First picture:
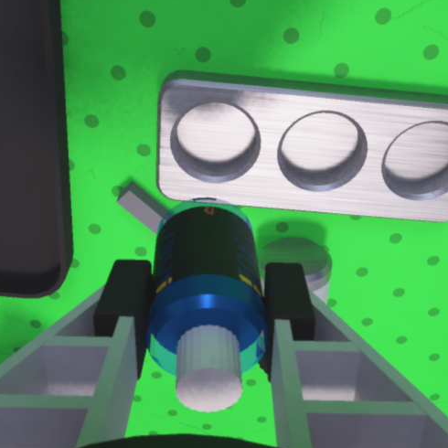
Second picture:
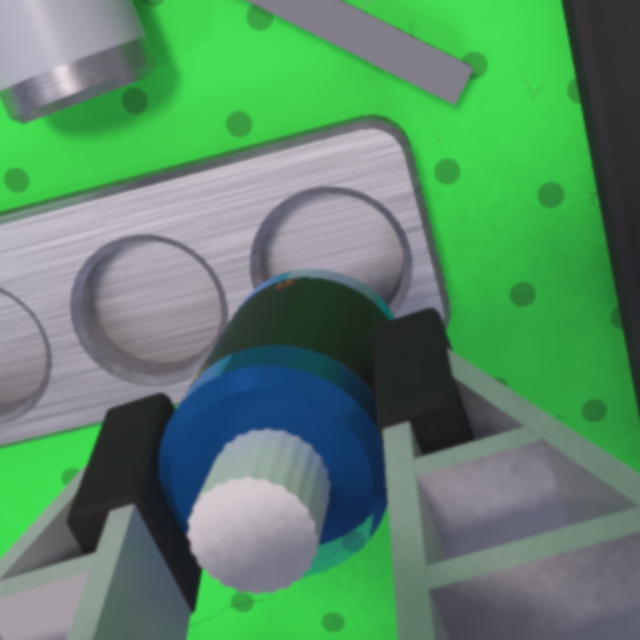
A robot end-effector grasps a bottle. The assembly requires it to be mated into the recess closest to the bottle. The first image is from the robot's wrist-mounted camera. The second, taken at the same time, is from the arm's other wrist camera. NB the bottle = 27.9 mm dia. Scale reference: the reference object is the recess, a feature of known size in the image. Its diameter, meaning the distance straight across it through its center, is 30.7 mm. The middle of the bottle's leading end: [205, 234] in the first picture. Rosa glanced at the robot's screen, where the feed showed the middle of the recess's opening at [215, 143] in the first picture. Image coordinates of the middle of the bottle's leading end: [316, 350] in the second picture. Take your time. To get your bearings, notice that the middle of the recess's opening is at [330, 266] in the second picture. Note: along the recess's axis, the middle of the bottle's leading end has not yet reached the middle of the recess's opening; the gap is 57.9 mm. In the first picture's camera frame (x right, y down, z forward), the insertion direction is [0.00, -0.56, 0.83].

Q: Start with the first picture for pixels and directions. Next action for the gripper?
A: Tilt the bottle's rear end 3° left, pivoting on its leading end. Shift the bottle 1 mm right and 2 mm closer to the camera. Then guide it straight in.
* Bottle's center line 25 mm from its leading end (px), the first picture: [206, 291]
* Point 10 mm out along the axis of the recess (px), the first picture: [214, 155]
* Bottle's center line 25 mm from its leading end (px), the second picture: [294, 415]
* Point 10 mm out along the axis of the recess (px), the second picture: [328, 279]
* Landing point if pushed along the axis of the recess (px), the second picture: [335, 258]
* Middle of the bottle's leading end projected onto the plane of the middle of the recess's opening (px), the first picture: [211, 146]
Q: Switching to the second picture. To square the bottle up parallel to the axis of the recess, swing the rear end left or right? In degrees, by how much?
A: 3° right
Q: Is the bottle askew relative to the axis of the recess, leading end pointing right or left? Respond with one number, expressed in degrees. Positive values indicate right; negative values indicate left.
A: 3
